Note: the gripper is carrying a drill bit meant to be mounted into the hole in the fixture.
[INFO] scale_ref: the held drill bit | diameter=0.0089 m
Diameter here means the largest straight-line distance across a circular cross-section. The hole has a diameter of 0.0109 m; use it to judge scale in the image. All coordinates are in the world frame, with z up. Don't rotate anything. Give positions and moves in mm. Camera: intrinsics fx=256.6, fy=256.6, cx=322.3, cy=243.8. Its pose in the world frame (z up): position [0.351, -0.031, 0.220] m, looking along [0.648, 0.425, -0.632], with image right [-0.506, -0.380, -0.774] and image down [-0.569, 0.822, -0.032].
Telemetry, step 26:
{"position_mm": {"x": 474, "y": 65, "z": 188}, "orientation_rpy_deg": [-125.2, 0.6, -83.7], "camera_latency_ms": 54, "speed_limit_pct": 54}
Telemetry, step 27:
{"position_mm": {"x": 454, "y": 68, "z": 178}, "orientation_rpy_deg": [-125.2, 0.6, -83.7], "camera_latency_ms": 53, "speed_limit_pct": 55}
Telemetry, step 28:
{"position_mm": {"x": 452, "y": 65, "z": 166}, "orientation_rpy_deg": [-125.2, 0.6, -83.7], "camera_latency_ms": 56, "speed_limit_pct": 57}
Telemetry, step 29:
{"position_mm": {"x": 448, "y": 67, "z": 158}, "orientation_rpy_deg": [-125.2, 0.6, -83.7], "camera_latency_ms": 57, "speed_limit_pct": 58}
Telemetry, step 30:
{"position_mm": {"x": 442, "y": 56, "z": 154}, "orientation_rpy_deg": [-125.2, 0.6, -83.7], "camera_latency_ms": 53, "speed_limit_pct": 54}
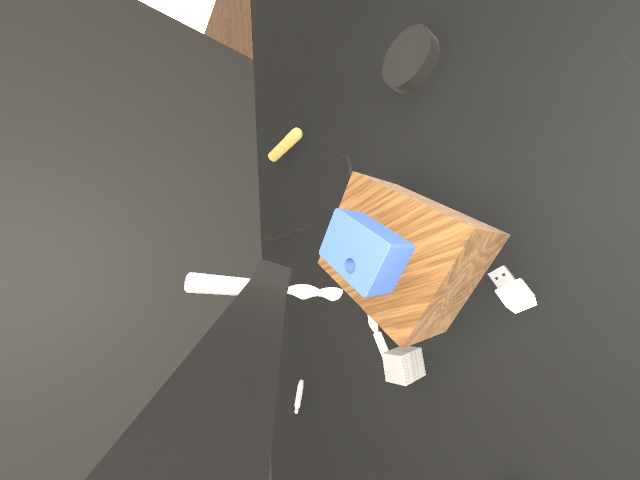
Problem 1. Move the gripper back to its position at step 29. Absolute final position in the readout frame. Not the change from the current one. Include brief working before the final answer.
Now at {"x": 442, "y": 56, "z": 154}
Move by {"x": 6, "y": 11, "z": 4}
x: 442 + 6 = 448
y: 56 + 11 = 67
z: 154 + 4 = 158
Answer: {"x": 448, "y": 67, "z": 158}
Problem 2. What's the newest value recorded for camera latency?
53 ms
